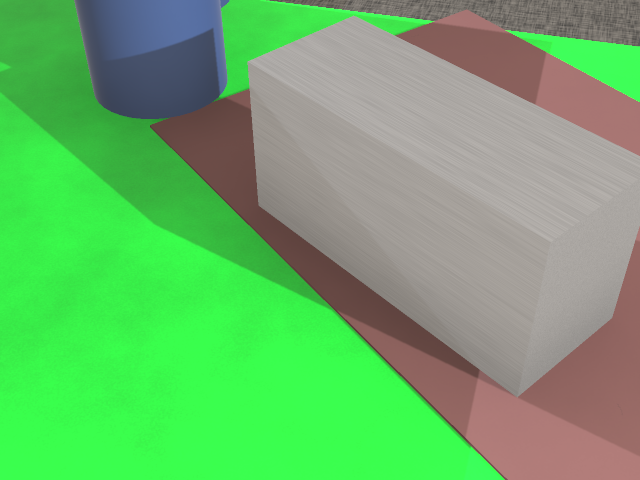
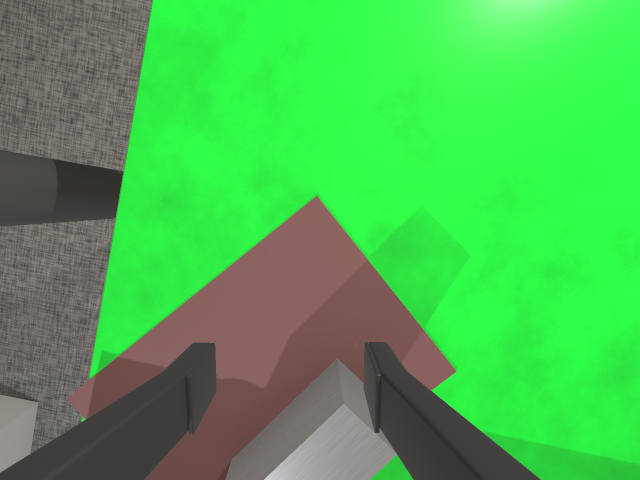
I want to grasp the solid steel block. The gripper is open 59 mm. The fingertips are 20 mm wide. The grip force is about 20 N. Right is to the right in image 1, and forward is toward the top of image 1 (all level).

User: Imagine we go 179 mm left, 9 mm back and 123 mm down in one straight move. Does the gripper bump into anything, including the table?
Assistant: Yes.
